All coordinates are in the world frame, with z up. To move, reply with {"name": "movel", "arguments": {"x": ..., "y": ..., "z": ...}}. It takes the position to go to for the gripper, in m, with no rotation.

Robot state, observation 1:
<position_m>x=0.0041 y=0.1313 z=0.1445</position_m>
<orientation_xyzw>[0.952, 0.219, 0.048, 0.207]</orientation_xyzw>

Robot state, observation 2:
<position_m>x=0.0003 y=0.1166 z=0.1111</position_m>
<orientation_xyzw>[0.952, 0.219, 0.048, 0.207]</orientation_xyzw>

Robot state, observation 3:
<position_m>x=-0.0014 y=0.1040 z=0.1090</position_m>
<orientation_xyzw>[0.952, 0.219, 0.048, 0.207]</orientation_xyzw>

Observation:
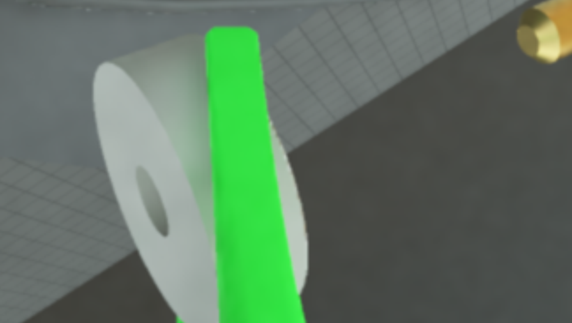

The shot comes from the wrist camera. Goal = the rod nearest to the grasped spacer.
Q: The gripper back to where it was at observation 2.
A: {"name": "movel", "arguments": {"x": 0.0003, "y": 0.1166, "z": 0.1111}}
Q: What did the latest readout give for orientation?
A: [0.952, 0.219, 0.048, 0.207]
